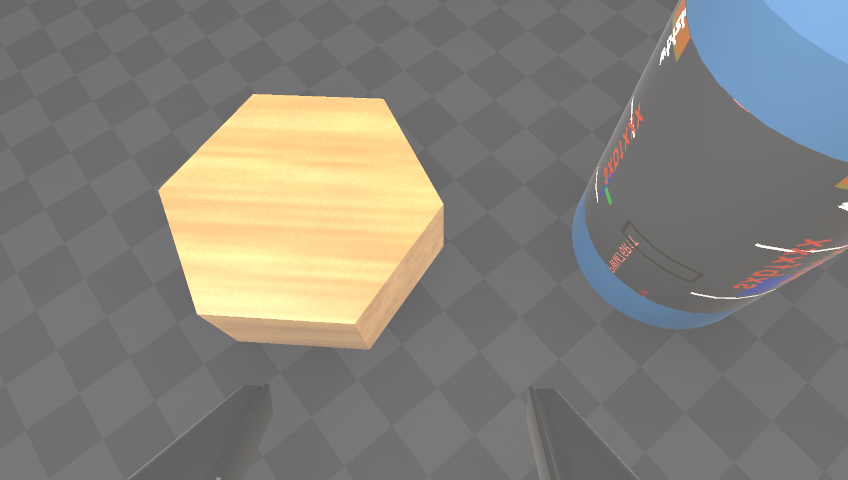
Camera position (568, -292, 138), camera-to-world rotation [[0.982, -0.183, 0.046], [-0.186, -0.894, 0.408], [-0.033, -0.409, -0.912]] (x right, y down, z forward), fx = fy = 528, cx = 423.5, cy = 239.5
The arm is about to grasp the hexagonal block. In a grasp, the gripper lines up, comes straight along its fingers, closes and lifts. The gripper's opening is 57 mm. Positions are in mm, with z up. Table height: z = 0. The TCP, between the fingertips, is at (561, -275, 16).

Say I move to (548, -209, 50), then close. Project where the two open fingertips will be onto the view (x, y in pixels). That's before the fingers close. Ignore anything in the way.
(143, 80) and (407, 77)

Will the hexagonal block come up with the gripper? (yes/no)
no

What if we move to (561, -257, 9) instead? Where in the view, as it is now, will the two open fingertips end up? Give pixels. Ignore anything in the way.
(275, 330) and (503, 331)

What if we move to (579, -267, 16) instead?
(346, 350) and (594, 352)
